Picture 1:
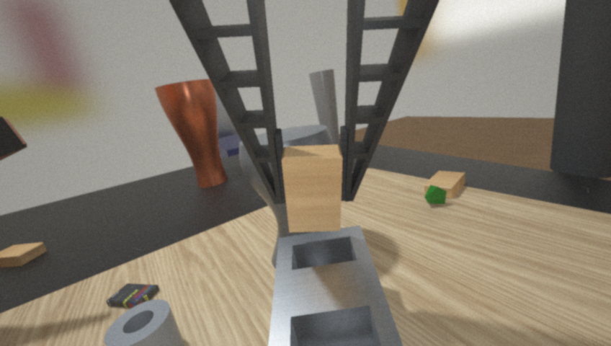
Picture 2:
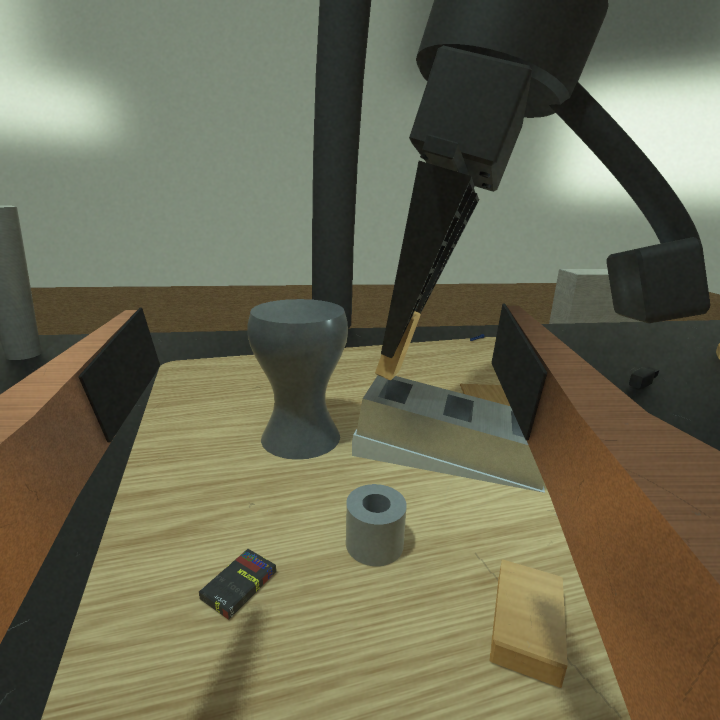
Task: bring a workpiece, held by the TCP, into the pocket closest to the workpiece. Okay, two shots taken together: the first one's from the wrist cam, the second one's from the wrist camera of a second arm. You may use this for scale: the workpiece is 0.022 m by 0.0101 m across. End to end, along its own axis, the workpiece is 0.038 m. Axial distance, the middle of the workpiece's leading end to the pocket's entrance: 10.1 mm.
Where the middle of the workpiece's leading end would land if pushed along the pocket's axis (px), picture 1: x=317, y=242
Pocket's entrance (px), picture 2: x=396, y=390
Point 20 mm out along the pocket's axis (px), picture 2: x=402, y=359

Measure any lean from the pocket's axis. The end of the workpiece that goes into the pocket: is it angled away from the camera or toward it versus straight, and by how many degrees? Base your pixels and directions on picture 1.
Away from the camera, 8°
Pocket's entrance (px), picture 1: x=322, y=252
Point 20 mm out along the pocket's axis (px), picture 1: x=315, y=214
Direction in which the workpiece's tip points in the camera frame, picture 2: [-0.30, 0.91, 0.30]

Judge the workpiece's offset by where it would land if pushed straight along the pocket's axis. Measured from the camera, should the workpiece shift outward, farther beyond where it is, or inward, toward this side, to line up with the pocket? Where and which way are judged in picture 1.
Inward

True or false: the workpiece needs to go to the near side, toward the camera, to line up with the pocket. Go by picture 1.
True
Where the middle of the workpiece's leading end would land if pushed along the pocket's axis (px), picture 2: x=384, y=388
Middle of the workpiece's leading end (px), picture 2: x=387, y=372
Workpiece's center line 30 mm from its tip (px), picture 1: x=312, y=167

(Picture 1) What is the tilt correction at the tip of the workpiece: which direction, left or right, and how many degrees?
Right, 7°

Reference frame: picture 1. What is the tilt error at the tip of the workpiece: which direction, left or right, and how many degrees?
Left, 7°

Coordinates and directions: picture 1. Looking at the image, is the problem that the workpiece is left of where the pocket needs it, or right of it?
It's left of it.

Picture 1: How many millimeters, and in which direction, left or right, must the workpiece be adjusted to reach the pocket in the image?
1 mm, right
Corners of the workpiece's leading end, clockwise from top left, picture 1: x=292, y=219, x=336, y=217, x=337, y=230, x=291, y=232
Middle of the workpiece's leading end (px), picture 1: x=314, y=224
